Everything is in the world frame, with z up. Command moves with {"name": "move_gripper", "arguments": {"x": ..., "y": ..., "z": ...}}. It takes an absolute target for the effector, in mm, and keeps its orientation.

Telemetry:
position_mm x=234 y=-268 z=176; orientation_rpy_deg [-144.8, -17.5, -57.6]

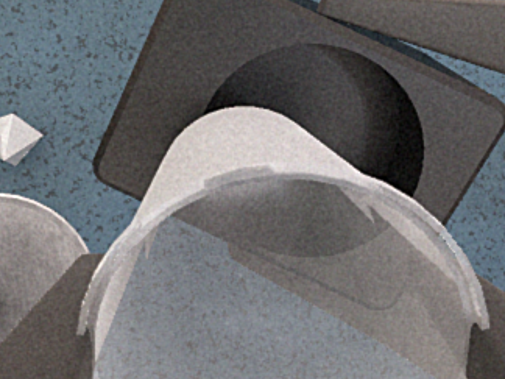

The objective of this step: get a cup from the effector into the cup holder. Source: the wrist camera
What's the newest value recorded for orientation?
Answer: [-144.8, -17.5, -57.6]
